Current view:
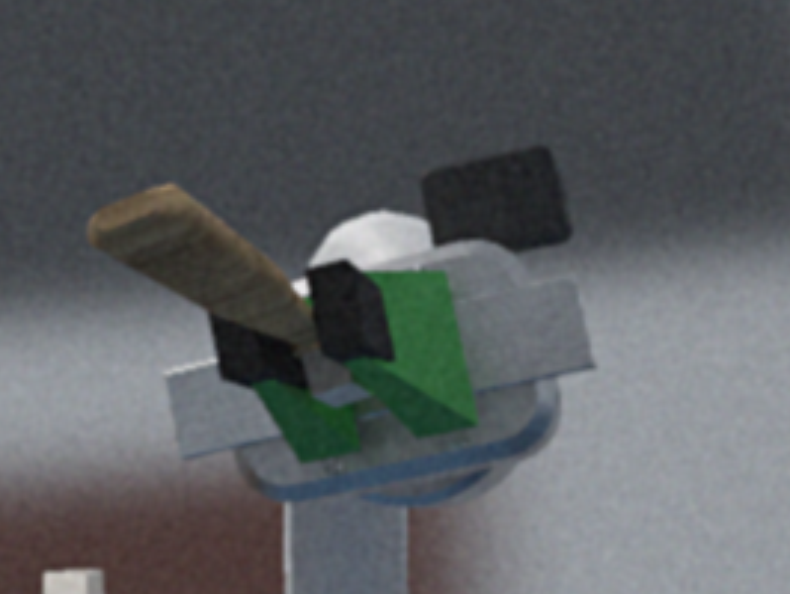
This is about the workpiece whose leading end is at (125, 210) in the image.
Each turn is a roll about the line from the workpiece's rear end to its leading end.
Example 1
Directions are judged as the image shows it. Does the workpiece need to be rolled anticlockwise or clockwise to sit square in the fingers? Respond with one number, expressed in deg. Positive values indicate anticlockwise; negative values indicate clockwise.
-6
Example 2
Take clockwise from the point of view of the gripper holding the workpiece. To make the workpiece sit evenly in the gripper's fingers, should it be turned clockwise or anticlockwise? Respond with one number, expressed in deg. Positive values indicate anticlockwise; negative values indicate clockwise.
+6
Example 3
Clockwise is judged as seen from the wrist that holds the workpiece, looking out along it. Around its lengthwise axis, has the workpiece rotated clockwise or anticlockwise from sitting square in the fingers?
Clockwise
